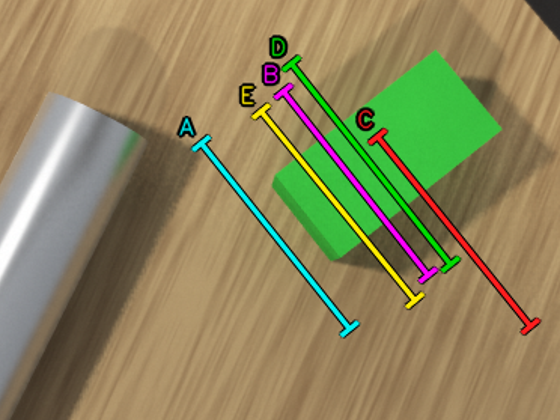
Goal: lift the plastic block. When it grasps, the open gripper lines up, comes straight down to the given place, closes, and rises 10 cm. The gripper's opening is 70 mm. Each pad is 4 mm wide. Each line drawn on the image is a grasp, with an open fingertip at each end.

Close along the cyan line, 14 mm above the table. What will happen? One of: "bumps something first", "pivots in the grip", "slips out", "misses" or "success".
misses
